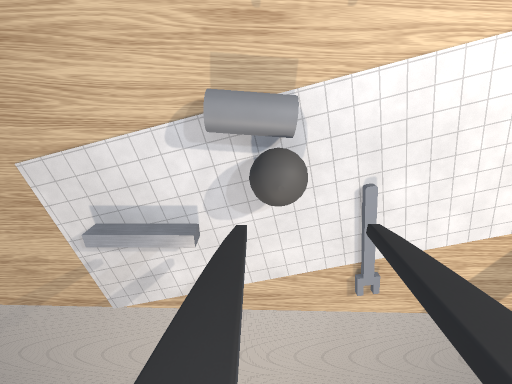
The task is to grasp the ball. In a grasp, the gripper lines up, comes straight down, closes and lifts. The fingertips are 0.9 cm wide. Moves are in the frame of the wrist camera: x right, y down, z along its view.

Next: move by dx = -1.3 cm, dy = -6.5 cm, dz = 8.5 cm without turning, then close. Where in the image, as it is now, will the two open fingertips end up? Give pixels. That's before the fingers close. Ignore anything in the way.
(238, 151) and (313, 150)

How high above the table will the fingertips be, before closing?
3.8 cm

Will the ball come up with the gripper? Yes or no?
No
